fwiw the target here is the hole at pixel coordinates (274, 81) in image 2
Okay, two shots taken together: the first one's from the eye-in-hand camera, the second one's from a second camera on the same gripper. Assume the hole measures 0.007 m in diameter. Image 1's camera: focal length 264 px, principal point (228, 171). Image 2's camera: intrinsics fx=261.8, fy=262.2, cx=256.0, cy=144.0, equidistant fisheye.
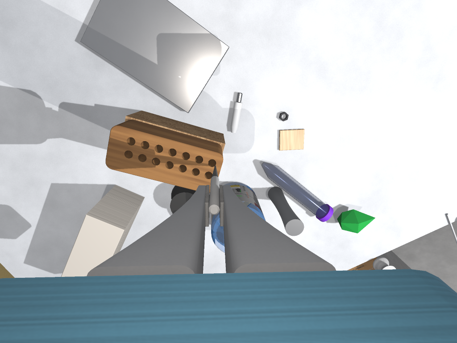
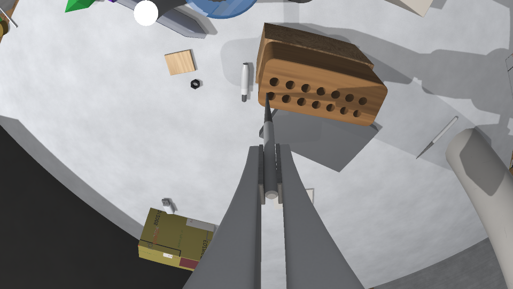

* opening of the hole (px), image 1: (208, 175)
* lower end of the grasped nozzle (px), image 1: (215, 166)
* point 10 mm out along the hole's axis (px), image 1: (208, 179)
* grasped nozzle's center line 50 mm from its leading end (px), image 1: (214, 184)
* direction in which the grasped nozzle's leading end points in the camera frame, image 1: [-0.04, -0.28, 0.96]
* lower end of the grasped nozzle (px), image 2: (266, 93)
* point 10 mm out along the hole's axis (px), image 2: (275, 88)
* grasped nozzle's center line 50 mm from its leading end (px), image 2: (269, 137)
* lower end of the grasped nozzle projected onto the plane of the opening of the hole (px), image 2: (266, 93)
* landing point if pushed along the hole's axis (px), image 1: (215, 166)

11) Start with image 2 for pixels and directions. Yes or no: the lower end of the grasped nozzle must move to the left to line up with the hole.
no

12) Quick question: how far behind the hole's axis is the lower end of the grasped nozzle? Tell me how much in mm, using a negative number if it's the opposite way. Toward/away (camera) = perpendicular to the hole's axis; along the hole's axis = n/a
8.7

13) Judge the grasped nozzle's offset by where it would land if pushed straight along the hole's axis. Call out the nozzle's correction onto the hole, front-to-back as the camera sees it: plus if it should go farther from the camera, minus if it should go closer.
-8.7 mm

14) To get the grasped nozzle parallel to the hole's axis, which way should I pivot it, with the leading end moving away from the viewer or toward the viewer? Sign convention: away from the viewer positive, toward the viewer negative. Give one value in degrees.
2

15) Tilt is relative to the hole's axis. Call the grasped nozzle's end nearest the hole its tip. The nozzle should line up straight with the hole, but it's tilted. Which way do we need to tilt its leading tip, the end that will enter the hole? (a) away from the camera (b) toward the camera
a

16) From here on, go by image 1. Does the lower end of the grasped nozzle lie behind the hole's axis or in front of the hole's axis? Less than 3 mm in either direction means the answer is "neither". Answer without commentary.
in front

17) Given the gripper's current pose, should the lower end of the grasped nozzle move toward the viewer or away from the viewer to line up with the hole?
away
